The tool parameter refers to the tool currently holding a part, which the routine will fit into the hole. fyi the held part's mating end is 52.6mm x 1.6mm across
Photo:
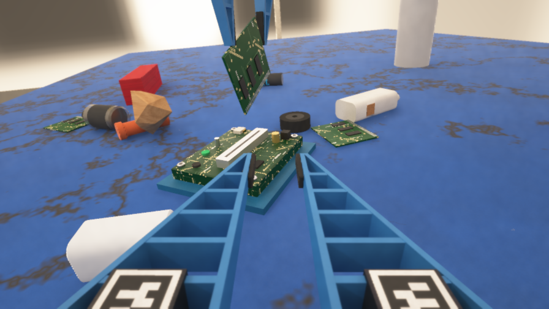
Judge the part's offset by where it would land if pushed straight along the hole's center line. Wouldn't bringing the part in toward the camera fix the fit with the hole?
Yes

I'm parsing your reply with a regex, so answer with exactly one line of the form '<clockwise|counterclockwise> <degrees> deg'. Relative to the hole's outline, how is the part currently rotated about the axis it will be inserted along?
counterclockwise 3 deg

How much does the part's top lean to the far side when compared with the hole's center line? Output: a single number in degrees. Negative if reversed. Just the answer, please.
-19

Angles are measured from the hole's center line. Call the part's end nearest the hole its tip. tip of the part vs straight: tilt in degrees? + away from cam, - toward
+19°

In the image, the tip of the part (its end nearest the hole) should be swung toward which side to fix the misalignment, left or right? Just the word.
left

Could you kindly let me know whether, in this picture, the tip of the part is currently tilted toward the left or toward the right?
The tip is tilted toward the right.

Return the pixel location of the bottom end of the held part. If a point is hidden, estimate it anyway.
(258, 92)

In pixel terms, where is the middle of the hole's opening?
(244, 142)

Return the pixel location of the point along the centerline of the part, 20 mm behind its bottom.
(250, 69)

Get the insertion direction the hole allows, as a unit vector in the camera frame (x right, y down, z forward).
[0.07, 0.89, 0.45]

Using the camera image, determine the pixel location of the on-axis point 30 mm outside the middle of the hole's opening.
(239, 106)

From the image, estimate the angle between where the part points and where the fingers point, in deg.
29°

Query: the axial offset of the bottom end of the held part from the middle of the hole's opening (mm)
37.9 mm

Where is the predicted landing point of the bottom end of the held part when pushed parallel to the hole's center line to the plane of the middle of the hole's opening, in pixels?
(263, 137)

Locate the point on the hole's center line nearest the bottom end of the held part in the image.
(237, 96)
